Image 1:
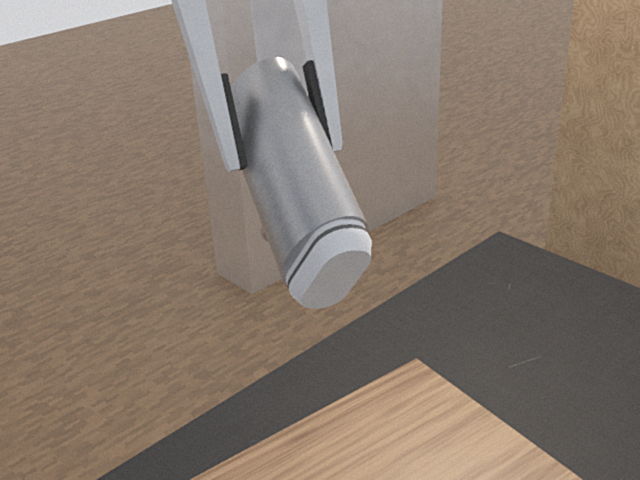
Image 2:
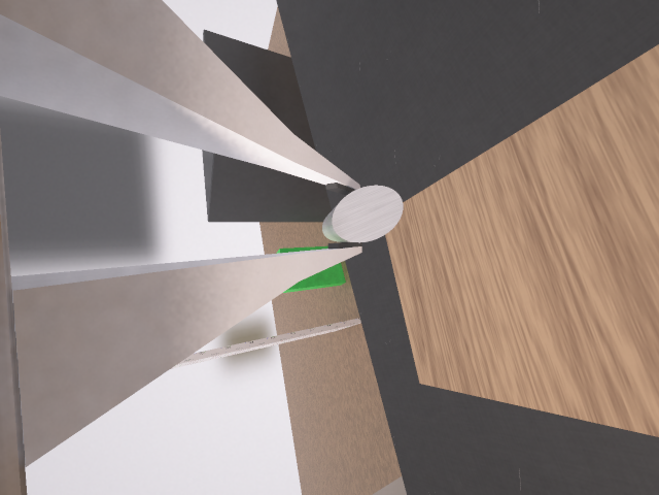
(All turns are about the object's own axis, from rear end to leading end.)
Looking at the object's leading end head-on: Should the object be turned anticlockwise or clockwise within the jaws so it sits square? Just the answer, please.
Anticlockwise
